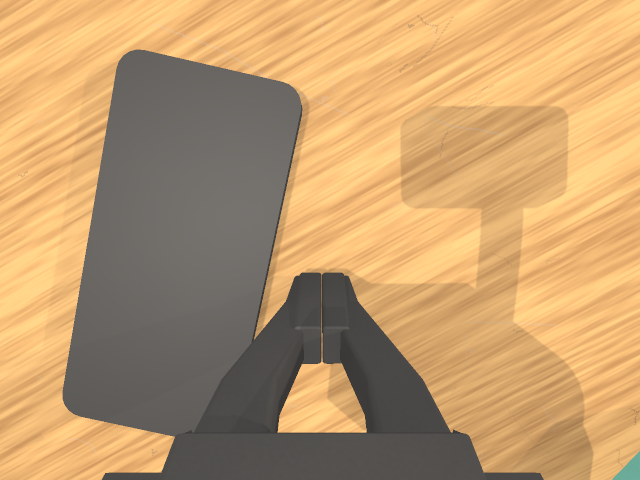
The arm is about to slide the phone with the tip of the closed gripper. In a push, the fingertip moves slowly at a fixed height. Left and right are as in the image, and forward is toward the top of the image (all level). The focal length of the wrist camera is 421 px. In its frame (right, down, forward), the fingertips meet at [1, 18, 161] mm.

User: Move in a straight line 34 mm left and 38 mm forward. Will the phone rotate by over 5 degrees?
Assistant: Yes
